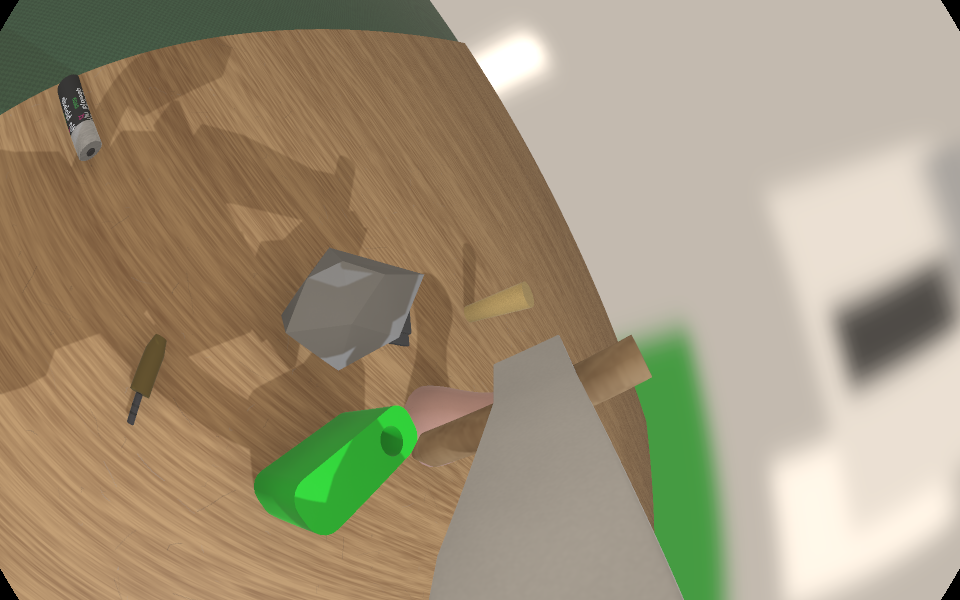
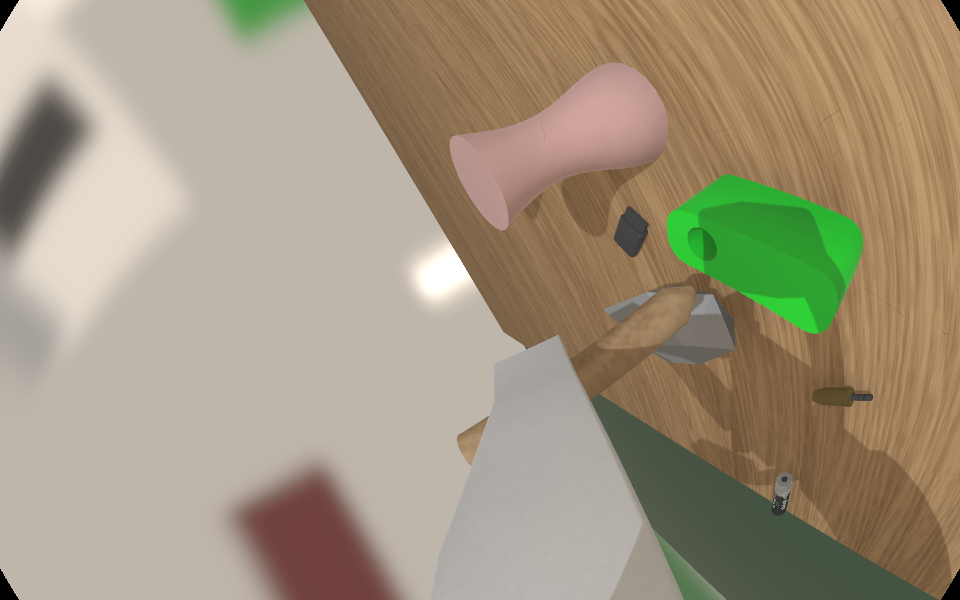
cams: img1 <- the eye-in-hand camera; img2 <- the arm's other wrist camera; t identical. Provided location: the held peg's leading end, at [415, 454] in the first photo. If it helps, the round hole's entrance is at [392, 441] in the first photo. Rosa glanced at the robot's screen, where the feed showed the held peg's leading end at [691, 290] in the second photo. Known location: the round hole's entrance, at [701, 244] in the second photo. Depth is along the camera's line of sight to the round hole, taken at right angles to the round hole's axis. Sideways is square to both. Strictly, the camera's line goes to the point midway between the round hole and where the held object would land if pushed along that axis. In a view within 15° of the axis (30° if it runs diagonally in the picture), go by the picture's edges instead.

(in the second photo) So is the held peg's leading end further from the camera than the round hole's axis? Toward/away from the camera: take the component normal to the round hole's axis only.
No
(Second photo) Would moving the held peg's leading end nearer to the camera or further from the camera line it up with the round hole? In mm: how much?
7.4 mm further
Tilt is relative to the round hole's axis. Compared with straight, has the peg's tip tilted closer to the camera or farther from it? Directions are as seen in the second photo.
Closer to the camera.
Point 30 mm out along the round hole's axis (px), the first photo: [438, 437]
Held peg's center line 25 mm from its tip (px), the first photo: [461, 438]
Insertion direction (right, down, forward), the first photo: [-0.84, 0.29, 0.45]
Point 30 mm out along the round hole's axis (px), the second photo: [657, 281]
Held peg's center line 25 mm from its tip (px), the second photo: [641, 333]
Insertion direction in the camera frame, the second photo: [0.84, -0.53, 0.12]
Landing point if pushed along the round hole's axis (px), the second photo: [727, 257]
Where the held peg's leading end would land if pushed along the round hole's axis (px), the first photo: [376, 455]
